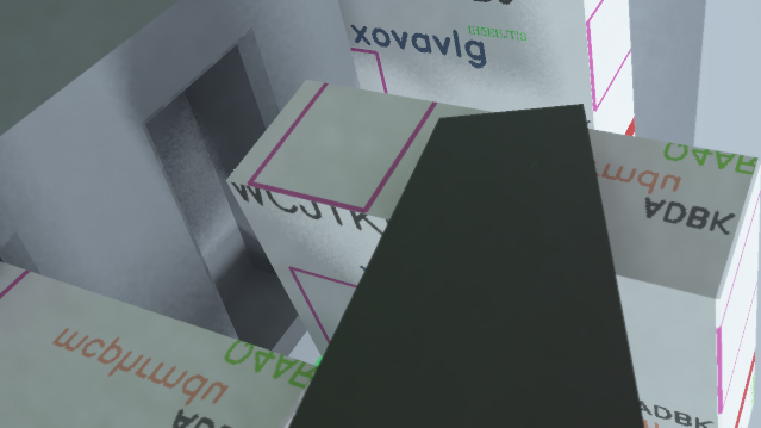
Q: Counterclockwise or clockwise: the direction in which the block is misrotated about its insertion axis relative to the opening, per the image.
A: counterclockwise
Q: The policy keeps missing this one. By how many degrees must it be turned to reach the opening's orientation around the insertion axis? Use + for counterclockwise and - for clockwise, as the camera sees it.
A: -7°
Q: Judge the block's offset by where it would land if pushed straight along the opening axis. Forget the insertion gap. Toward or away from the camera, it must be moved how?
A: Away from the camera
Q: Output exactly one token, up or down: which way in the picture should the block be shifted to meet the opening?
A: up
